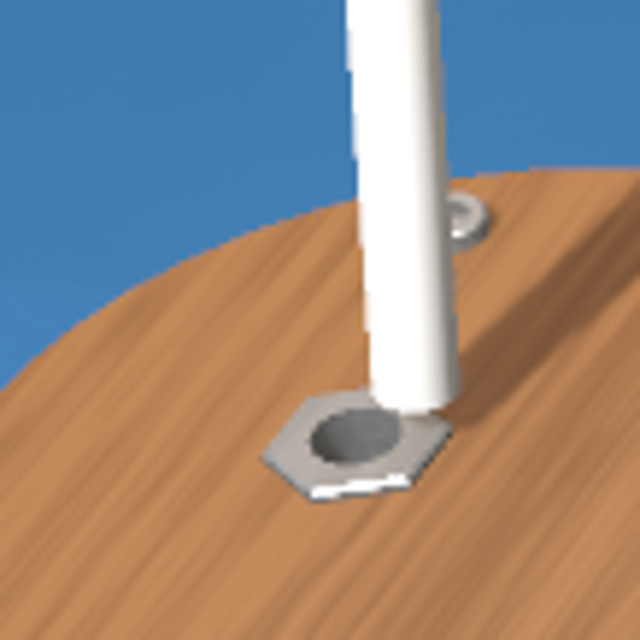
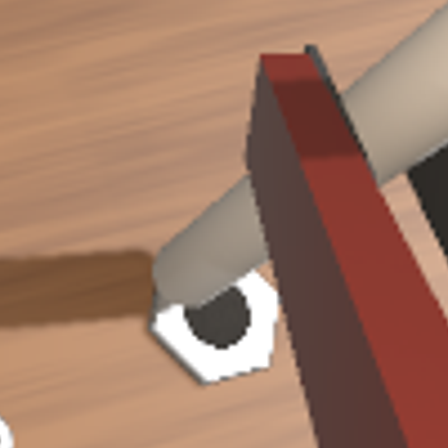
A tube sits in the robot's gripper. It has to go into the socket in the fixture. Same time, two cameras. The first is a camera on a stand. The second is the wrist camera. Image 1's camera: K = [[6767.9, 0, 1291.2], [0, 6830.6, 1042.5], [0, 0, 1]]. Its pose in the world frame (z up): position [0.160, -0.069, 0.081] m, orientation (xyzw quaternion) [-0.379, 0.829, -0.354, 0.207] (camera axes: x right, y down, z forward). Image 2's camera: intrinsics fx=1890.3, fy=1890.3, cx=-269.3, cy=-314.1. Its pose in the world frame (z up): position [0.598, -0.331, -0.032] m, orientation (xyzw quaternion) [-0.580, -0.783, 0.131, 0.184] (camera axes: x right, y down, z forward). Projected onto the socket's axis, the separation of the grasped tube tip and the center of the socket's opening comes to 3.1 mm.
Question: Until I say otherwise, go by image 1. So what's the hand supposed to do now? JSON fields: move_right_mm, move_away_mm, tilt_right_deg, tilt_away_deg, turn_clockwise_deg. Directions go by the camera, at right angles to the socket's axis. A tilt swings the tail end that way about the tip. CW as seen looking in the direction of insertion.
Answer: {"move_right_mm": -5.3, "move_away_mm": -0.3, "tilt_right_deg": -7, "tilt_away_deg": -4, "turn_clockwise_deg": 0}
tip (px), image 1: [416, 388]
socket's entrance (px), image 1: [356, 436]
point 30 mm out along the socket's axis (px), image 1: [289, 113]
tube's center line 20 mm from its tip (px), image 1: [402, 160]
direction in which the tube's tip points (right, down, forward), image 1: [-0.02, 0.81, 0.59]
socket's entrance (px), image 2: [217, 311]
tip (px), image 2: [186, 273]
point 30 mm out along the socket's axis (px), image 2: [339, 271]
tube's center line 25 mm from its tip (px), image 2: [245, 228]
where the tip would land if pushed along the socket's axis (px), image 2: [175, 277]
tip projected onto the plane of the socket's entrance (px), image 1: [423, 421]
